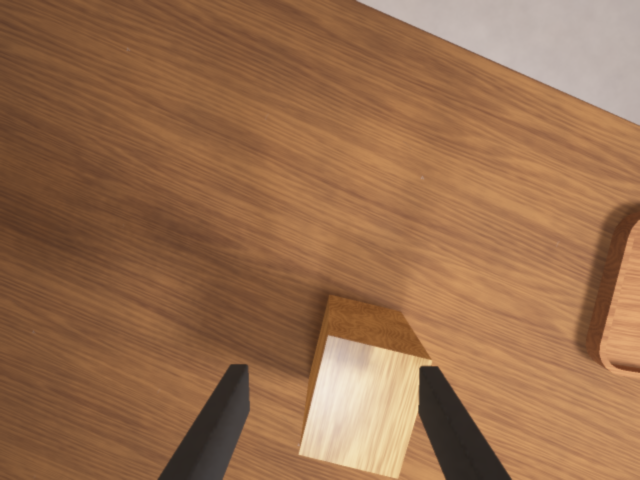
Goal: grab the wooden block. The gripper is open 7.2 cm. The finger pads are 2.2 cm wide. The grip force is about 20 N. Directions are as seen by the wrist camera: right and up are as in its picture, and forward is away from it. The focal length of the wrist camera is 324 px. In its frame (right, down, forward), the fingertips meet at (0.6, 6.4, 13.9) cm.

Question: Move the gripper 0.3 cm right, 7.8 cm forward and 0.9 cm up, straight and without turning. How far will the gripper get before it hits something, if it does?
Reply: About 1.9 cm

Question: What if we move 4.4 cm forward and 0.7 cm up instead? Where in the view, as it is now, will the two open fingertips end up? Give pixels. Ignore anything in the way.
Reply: (266, 339) and (394, 340)

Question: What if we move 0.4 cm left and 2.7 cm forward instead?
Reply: (253, 363) and (394, 365)

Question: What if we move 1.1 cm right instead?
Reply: (274, 387) and (442, 389)

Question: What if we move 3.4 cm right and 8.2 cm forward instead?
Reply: (324, 333) and (430, 333)

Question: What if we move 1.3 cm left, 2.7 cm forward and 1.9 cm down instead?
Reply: (235, 399) and (376, 401)

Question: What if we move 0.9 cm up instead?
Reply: (249, 366) and (418, 367)

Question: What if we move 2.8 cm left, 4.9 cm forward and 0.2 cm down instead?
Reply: (220, 353) and (343, 354)

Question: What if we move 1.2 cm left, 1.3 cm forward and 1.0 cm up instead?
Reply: (230, 352) and (383, 353)
